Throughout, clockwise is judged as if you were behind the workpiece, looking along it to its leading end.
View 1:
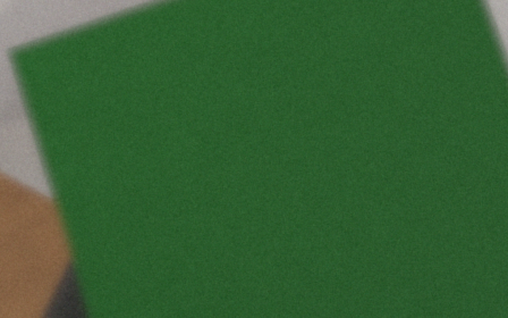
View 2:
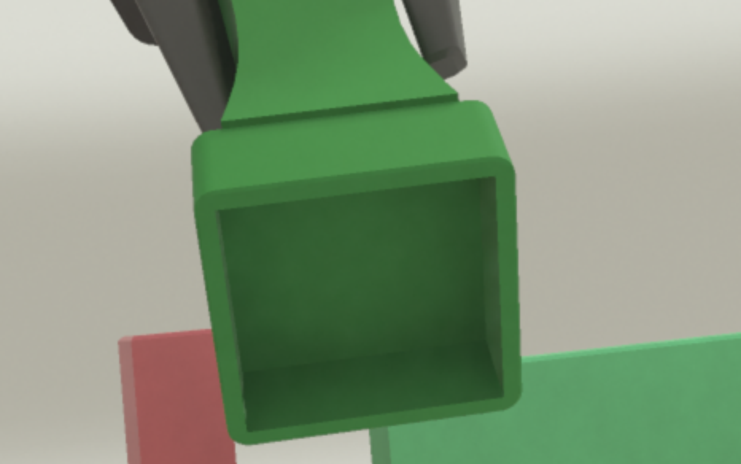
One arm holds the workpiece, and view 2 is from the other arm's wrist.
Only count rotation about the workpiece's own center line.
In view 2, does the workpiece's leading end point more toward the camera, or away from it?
Toward
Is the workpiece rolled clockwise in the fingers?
No
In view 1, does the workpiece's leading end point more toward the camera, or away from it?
Away
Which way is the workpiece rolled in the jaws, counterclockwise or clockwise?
Counterclockwise
